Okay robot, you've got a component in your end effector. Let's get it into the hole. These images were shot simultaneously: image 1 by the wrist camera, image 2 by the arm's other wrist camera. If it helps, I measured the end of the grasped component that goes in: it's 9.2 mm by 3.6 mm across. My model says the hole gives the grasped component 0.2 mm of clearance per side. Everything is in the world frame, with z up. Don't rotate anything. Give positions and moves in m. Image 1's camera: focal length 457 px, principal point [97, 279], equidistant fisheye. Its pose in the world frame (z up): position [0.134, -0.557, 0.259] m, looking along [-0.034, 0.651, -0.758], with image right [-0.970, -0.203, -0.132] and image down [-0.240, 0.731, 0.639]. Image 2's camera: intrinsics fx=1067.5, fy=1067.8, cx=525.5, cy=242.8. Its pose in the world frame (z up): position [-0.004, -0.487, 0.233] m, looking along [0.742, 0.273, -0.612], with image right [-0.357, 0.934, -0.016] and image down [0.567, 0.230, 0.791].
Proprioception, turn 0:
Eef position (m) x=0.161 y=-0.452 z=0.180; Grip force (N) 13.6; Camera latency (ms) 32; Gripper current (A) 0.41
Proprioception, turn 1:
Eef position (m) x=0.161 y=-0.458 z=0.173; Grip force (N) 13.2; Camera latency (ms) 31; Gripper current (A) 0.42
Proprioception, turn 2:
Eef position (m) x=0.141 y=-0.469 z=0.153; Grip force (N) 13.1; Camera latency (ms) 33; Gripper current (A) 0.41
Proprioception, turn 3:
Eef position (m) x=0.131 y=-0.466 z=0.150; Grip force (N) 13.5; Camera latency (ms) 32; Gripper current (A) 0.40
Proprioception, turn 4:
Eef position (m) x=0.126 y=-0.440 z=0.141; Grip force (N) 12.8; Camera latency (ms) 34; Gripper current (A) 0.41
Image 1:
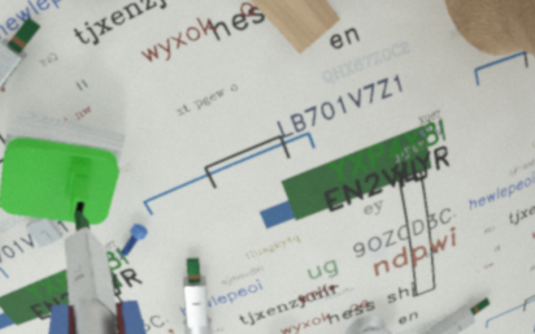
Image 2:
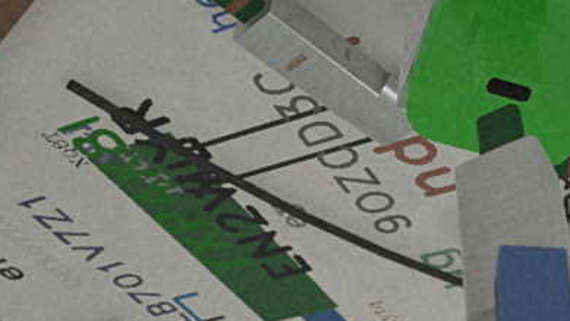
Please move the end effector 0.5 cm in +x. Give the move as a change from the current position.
x=0.005 y=0.000 z=0.000

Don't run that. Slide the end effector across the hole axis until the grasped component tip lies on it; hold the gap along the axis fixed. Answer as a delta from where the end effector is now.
x=0.000 y=0.003 z=0.000
